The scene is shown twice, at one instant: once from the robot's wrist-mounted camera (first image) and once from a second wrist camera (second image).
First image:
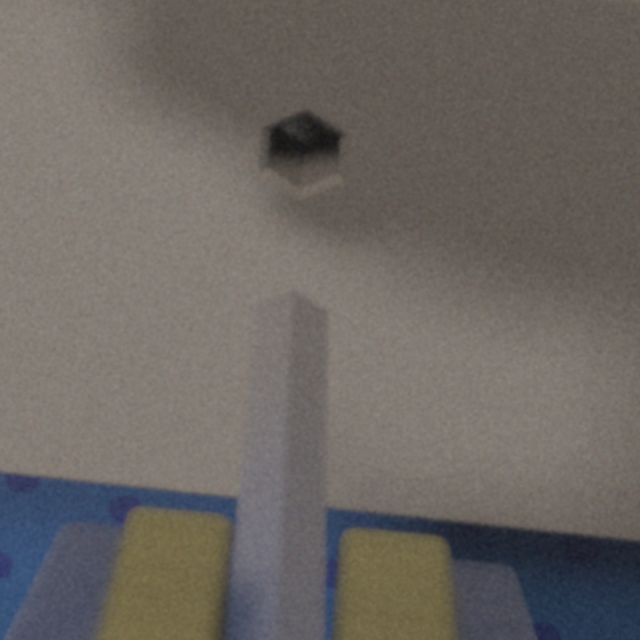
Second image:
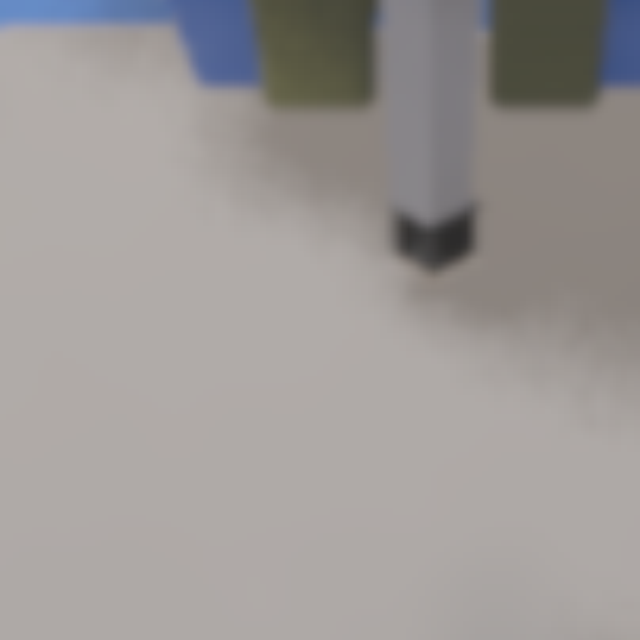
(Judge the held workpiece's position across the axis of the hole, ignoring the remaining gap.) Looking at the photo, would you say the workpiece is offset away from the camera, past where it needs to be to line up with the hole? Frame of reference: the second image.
No
